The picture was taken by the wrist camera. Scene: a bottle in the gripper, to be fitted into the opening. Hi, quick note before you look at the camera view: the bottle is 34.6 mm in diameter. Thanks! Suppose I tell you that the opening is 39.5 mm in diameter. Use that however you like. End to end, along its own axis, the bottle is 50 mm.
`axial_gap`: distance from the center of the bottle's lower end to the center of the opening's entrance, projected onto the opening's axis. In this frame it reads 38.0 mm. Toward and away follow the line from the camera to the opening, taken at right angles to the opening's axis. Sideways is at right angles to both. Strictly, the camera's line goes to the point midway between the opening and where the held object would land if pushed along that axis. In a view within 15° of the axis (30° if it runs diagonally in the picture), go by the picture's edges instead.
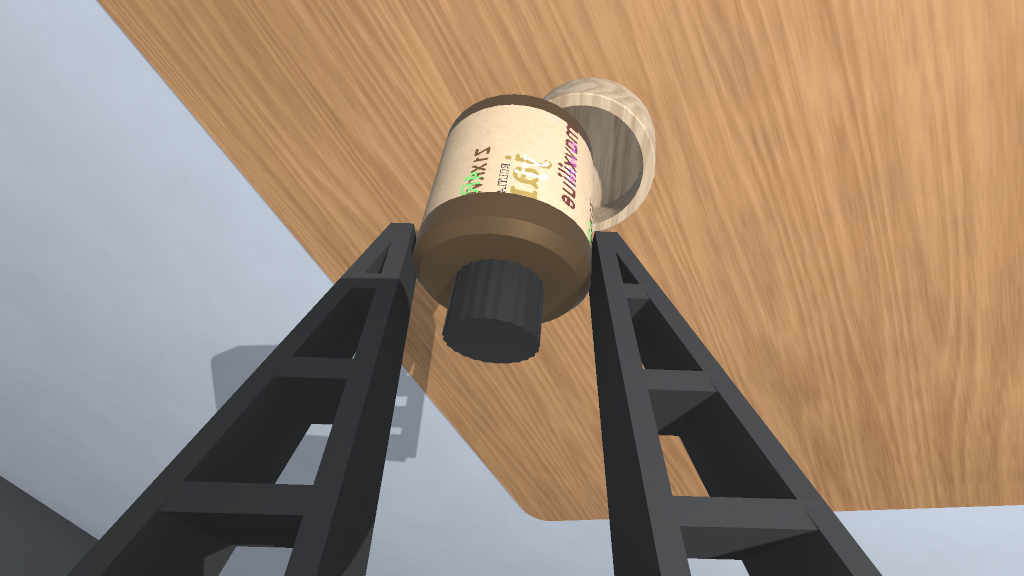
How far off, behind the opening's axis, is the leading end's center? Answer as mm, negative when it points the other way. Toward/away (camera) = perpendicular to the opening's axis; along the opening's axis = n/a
-11.4
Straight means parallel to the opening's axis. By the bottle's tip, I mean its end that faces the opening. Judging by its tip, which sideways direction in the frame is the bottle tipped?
Left
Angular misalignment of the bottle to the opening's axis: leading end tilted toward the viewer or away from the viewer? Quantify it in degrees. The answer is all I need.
15.5° toward
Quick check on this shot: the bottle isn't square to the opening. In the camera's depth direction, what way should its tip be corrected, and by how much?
Away from the camera, 15.5°
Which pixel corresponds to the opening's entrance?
(579, 169)
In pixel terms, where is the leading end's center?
(519, 156)
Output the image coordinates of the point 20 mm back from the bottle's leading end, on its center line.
(509, 218)
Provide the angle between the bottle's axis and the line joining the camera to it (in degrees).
40.0
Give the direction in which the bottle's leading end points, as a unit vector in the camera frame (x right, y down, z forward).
[0.11, -0.82, 0.56]
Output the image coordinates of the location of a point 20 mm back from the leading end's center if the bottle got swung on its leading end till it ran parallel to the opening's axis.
(495, 189)
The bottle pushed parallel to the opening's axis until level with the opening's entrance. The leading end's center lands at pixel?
(549, 112)
